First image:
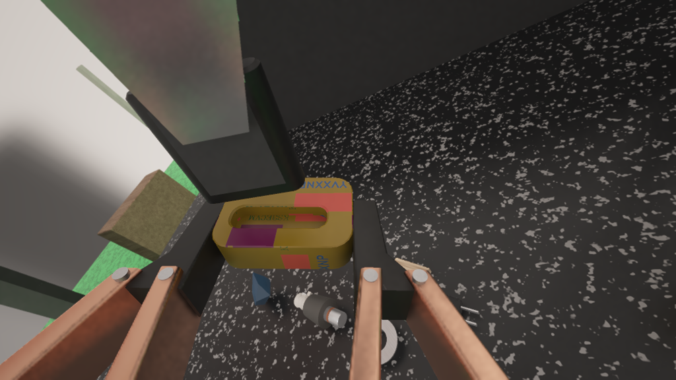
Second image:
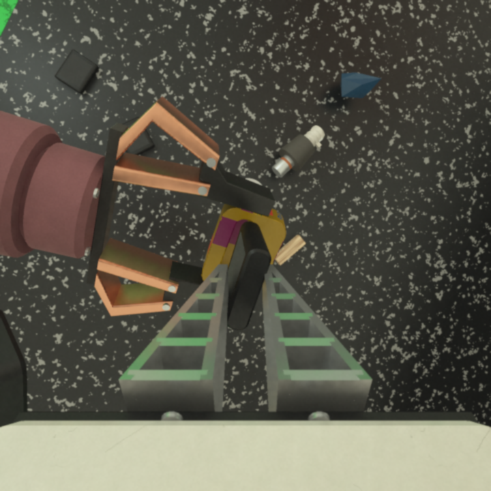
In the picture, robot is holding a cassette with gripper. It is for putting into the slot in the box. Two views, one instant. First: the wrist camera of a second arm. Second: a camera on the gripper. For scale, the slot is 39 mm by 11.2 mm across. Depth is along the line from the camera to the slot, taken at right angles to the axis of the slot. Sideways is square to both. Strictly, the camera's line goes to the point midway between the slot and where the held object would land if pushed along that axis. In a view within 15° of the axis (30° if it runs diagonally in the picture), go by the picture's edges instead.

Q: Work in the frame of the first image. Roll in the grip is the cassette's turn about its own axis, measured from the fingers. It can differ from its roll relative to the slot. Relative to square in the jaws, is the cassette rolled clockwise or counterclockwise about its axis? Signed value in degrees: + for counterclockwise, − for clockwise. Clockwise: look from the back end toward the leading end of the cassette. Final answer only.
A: -17
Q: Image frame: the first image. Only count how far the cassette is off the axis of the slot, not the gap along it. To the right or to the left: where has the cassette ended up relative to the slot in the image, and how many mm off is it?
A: To the left, 4.9 mm
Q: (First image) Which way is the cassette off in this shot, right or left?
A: It's off to the left.
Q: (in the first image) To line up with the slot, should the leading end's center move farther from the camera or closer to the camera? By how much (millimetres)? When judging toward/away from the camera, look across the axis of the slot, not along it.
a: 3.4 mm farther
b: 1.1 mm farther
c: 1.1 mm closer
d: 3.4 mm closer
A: d
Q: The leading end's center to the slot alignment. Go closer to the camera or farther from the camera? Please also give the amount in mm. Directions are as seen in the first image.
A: Closer, 3.4 mm
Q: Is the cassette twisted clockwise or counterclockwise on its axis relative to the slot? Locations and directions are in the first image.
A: Counterclockwise
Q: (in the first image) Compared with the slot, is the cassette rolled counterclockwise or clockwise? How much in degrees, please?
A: Counterclockwise, 2 deg
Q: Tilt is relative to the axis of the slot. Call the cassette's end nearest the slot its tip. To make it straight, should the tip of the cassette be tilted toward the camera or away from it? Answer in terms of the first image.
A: The tip should be tilted 5° away from the camera.
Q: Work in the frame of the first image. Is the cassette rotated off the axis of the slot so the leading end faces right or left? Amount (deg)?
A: Right, 9 deg
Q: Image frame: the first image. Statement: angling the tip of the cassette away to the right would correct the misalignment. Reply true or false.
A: false
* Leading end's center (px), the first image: (256,189)
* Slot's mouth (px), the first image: (278,215)
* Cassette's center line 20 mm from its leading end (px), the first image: (230,145)
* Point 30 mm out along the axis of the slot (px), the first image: (261,157)
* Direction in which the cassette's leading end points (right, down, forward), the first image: [0.21, 0.70, 0.68]
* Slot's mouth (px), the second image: (236,250)
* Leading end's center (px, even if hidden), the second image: (241,254)
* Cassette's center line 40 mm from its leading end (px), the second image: (247,289)
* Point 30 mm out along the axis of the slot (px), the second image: (235,280)
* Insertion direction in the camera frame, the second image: [0.00, -0.48, 0.88]
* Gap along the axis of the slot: 13.9 mm
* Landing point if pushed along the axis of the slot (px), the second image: (241,242)
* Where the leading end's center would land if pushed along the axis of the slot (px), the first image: (265,213)
